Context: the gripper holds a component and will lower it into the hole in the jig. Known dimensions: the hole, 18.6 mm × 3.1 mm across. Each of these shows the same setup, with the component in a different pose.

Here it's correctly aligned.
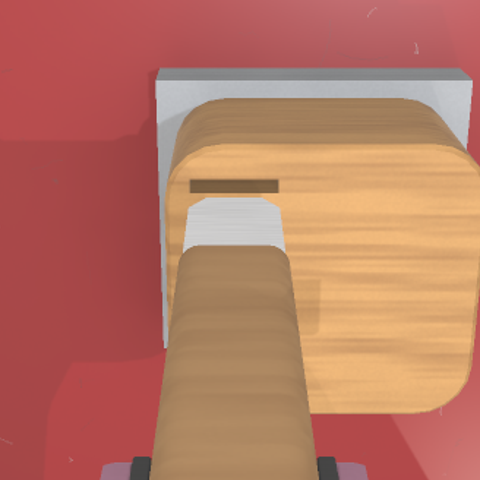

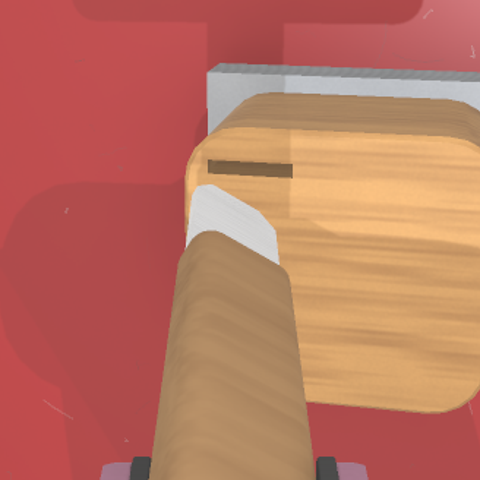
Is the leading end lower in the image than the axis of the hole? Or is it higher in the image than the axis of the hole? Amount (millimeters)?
lower, 2.1 mm

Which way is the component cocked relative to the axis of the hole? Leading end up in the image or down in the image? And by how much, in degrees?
up, 2 deg

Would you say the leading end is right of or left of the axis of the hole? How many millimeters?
left, 0.1 mm
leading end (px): (234, 199)
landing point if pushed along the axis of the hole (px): (249, 178)
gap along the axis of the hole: 16.9 mm

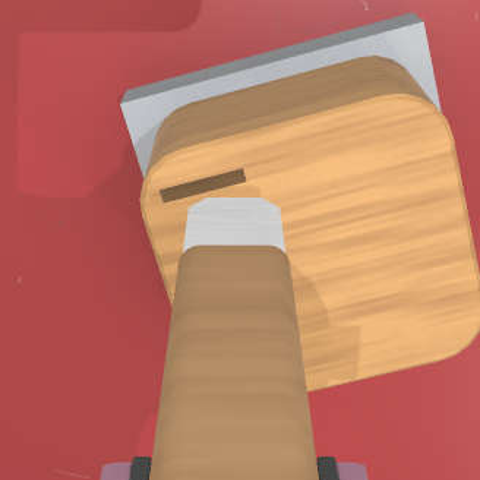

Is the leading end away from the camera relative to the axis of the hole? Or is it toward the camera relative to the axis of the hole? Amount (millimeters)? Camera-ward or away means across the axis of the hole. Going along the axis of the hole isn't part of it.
toward, 1.7 mm

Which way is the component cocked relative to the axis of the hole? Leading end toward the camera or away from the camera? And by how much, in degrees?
0 deg

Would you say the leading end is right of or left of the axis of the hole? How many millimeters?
right, 6.6 mm
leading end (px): (234, 199)
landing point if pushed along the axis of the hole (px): (234, 179)
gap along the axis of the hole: 13.6 mm

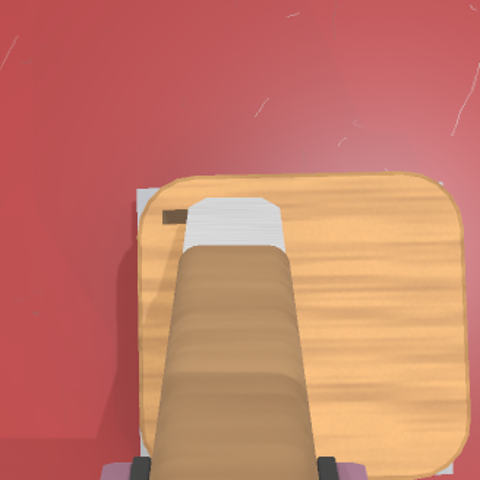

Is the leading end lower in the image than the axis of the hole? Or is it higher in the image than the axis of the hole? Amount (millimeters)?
higher, 2.2 mm

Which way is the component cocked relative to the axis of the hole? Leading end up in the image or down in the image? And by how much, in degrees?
up, 27 deg

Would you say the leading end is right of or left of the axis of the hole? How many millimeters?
right, 5.8 mm
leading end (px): (234, 199)
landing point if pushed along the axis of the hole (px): (234, 206)

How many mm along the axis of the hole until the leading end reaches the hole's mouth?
Unclear from nearly end-on: roughly 0 to 19 mm. A side view would help.

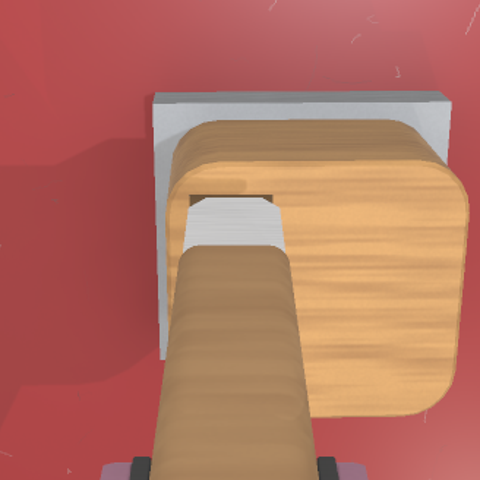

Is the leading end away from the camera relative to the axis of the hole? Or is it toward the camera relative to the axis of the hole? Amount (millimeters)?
toward, 6.5 mm

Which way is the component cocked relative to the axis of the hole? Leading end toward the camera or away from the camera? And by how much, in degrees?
toward, 2 deg

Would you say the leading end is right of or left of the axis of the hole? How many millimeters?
right, 0.7 mm
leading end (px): (234, 199)
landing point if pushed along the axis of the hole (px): (231, 173)
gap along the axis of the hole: 20.3 mm

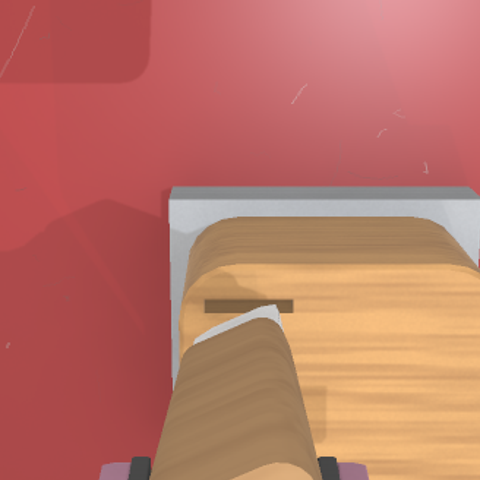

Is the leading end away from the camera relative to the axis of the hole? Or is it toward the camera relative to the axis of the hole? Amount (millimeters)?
away, 2.4 mm

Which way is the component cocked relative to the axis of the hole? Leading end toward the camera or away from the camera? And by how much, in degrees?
away, 9 deg

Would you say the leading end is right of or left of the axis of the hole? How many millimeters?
left, 2.5 mm
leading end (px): (237, 319)
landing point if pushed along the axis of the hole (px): (237, 317)
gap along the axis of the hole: 1.5 mm

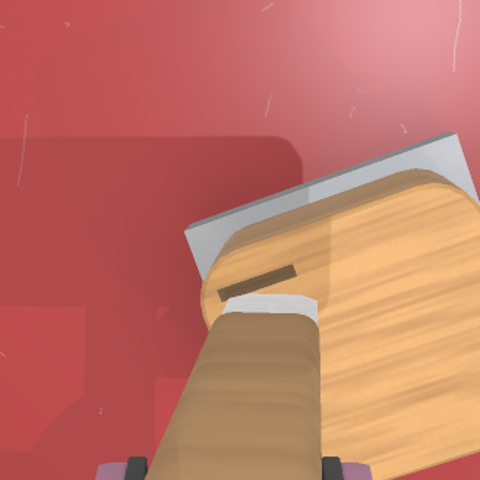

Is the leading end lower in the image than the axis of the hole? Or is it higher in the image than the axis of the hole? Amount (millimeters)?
higher, 1.9 mm

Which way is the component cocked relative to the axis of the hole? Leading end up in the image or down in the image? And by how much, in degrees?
0 deg

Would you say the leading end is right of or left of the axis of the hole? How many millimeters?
right, 5.0 mm
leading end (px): (274, 296)
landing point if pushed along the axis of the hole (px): (278, 275)

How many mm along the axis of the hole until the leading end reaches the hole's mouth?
Unclear from nearly end-on: roughly 11 to 36 mm. A side view would help.

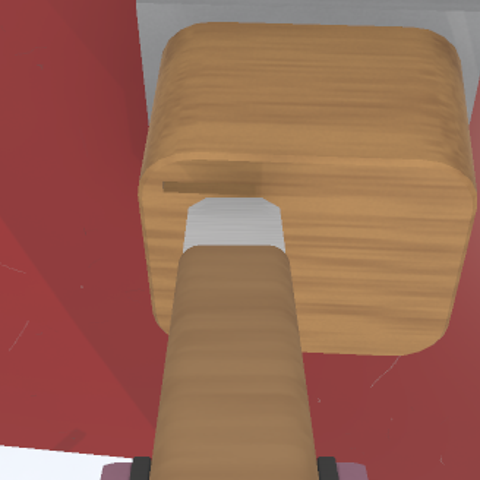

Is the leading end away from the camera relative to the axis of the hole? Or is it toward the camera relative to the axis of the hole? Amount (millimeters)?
away, 1.7 mm

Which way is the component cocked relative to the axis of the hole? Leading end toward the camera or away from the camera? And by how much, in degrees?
away, 27 deg

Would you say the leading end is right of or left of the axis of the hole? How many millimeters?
right, 5.3 mm
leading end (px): (234, 199)
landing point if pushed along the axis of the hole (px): (234, 197)
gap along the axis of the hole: 0.8 mm
